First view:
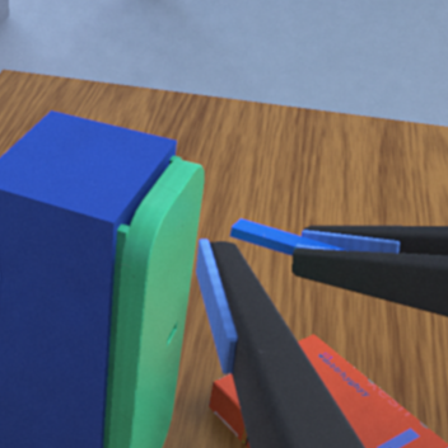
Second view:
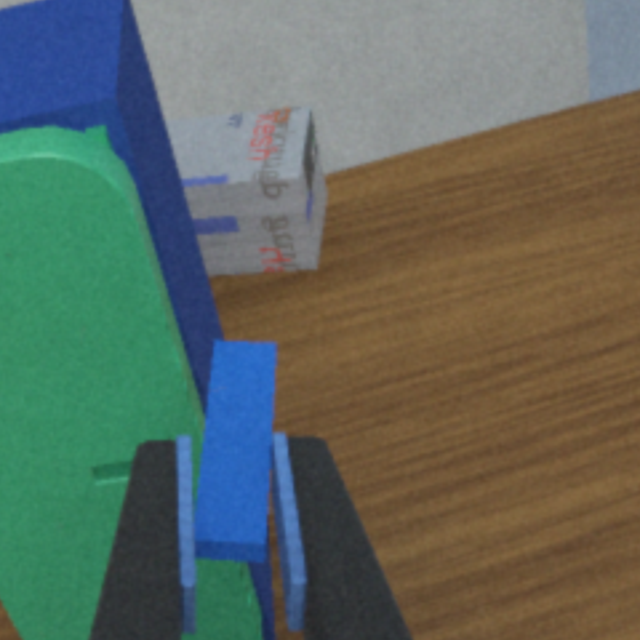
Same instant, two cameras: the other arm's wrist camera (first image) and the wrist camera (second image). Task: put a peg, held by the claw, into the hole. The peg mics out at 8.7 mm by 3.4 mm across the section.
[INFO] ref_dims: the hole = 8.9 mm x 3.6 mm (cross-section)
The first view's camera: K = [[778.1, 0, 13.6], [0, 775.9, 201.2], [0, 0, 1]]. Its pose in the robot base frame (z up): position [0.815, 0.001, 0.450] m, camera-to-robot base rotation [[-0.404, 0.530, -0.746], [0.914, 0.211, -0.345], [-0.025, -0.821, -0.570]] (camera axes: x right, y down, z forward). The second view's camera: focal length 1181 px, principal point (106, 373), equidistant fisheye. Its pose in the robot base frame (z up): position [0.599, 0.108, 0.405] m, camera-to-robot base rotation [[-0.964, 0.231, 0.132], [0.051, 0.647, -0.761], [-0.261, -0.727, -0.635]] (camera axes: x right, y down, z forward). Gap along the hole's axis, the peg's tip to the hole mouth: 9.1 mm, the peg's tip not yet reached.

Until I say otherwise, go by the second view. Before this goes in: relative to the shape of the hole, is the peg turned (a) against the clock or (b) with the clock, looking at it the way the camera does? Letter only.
b
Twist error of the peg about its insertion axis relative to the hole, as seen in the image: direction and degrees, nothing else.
clockwise 12°
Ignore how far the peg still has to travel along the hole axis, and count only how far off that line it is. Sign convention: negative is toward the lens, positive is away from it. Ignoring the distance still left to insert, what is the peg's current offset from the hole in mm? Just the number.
-34
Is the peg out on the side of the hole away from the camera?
No
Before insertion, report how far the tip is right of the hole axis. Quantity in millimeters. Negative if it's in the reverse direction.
19
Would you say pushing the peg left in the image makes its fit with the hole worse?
No
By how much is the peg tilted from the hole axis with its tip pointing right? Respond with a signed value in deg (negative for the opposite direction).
5
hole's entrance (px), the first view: (172, 333)
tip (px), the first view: (235, 227)
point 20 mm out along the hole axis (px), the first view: (232, 354)
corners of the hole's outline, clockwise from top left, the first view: (177, 321), (176, 329), (166, 346), (167, 338)
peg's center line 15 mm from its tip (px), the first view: (280, 241)
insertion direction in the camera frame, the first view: [-0.87, -0.26, 0.42]
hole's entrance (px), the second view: (119, 472)
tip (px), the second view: (245, 351)
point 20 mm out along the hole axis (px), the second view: (114, 565)
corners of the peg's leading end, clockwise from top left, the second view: (214, 340), (276, 343), (275, 362), (214, 359)
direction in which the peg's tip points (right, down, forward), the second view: [0.14, -0.65, 0.74]
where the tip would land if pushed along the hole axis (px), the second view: (242, 310)
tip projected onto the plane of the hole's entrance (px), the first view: (208, 219)
